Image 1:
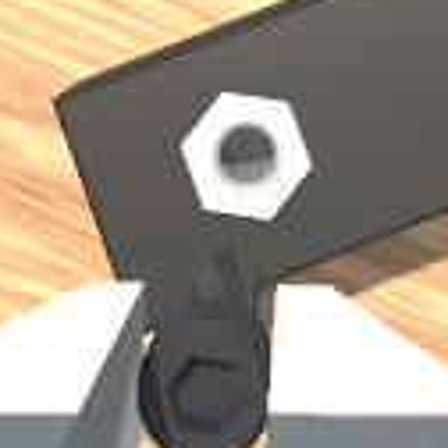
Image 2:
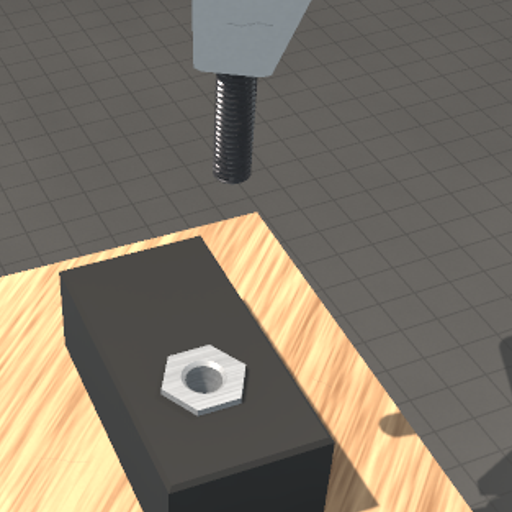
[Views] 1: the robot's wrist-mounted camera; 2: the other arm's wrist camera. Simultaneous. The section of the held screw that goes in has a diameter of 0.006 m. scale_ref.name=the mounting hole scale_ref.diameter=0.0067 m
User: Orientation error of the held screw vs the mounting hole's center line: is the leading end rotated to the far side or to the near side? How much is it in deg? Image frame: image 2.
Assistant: 0°
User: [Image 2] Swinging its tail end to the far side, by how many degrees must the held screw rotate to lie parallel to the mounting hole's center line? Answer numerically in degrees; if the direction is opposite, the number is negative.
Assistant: 0
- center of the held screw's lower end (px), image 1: [227, 284]
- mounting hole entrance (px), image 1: [246, 156]
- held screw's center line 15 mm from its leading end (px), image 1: [216, 339]
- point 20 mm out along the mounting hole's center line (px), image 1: [238, 189]
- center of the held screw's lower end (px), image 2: [231, 173]
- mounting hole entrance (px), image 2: [204, 376]
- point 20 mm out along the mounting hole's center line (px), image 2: [207, 293]
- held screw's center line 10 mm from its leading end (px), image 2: [234, 117]
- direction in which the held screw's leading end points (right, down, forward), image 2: [0.02, 0.72, 0.70]
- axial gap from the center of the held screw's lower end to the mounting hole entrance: 0.0444 m
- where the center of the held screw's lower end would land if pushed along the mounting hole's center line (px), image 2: [221, 375]
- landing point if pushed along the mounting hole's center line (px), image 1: [248, 181]
